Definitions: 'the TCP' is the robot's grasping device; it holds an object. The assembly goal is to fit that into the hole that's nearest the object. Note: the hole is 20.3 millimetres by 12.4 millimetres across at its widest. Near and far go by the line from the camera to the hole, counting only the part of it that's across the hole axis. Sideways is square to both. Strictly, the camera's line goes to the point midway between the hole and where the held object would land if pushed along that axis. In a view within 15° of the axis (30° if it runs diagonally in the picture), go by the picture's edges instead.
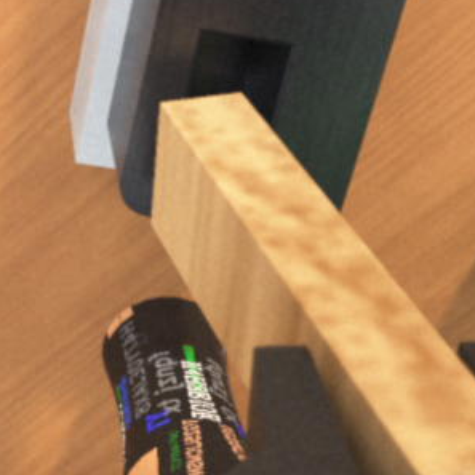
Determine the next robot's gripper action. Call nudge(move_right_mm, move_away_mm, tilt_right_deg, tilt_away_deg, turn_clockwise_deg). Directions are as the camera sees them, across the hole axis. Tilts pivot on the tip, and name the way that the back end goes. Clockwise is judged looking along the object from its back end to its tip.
nudge(7.1, -1.1, -9, -13, 10)
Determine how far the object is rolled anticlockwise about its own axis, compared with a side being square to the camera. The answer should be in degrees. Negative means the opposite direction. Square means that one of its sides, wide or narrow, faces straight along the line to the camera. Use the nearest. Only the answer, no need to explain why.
-33
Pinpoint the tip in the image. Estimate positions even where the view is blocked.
(192, 157)
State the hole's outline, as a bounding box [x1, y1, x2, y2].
[171, 34, 293, 182]
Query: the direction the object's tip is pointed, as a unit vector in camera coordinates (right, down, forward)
[-0.26, -0.55, 0.80]
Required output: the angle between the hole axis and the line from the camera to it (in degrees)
24 degrees
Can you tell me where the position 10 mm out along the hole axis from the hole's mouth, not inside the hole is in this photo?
(243, 138)
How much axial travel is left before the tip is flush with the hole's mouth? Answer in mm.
7 mm
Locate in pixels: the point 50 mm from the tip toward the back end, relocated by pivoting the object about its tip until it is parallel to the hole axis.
(263, 362)
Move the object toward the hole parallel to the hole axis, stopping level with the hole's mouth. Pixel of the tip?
(185, 136)
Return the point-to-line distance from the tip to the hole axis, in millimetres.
7 mm
